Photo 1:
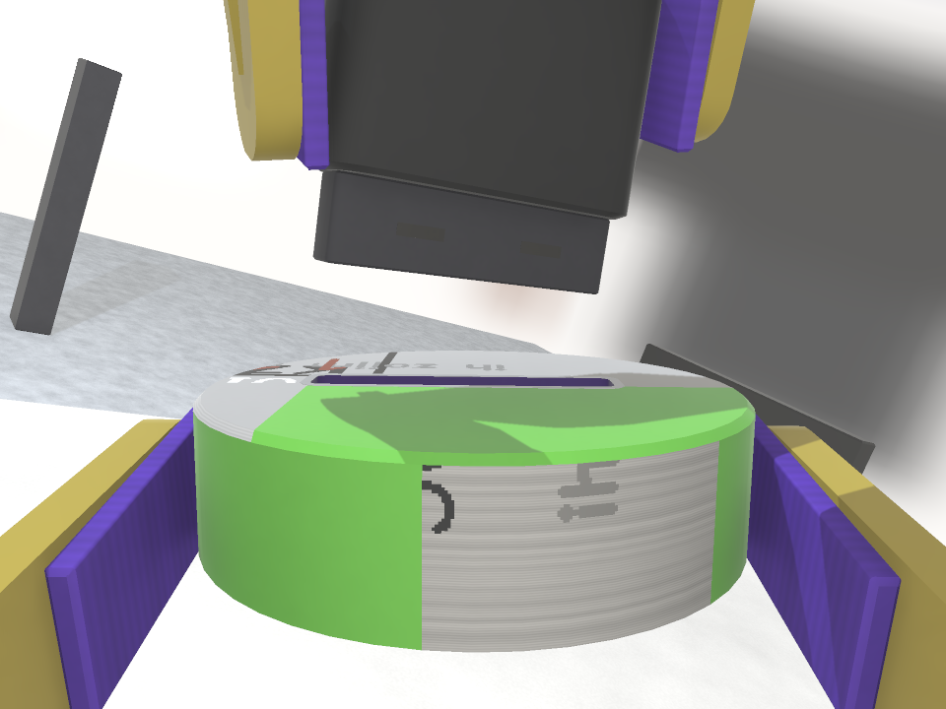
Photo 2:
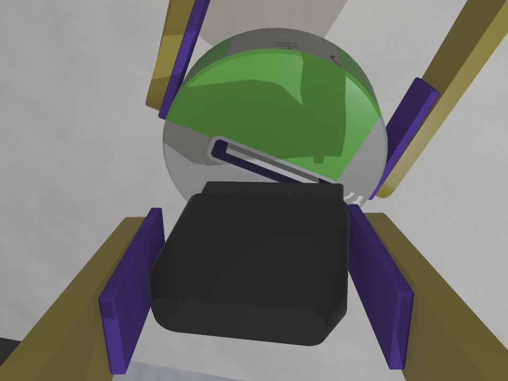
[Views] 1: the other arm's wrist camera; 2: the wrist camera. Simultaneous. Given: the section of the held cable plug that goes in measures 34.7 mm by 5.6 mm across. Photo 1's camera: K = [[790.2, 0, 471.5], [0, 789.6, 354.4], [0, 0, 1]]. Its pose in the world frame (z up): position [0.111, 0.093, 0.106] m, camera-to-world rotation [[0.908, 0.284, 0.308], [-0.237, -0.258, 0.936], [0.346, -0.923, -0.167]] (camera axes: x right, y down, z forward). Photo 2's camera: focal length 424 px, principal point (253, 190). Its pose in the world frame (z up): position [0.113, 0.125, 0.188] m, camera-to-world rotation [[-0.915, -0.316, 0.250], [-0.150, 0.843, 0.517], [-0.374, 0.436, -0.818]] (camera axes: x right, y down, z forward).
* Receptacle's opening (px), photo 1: (462, 381)
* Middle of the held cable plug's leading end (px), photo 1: (466, 278)
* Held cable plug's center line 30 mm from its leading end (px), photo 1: (504, 2)
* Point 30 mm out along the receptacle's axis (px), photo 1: (464, 118)
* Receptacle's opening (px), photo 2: (272, 169)
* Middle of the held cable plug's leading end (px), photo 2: (273, 191)
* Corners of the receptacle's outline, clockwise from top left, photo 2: (217, 138), (334, 184), (324, 199), (209, 155)
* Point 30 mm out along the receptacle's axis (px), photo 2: (266, 248)
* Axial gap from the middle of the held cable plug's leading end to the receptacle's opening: 12.2 mm
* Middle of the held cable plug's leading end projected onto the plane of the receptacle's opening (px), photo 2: (275, 163)
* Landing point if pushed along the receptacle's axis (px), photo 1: (465, 384)
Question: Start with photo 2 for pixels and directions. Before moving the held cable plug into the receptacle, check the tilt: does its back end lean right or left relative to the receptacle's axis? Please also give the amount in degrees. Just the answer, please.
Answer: Left, 7 deg
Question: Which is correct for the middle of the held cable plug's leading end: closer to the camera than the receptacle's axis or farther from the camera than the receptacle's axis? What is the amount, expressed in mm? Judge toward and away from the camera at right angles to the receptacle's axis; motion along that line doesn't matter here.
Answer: Closer, 2.2 mm
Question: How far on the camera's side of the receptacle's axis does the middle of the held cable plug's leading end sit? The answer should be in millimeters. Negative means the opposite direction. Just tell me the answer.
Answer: 2.2
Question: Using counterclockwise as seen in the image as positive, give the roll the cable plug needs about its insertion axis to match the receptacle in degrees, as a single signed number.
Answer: -29
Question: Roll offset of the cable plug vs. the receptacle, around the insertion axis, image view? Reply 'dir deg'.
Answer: ccw 29
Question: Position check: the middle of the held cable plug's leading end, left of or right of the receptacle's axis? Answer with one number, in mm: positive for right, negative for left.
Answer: 0.5
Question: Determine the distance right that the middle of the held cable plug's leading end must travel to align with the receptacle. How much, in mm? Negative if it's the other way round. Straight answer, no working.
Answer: -0.5
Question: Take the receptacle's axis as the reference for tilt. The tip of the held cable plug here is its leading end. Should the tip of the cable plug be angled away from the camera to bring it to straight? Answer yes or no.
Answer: no
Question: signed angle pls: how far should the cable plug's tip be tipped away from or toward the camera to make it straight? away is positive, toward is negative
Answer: -2°
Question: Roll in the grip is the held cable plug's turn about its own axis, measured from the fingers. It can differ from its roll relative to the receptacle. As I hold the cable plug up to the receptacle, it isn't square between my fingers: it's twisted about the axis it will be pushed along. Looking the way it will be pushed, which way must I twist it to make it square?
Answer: Clockwise
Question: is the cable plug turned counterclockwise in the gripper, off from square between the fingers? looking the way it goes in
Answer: yes
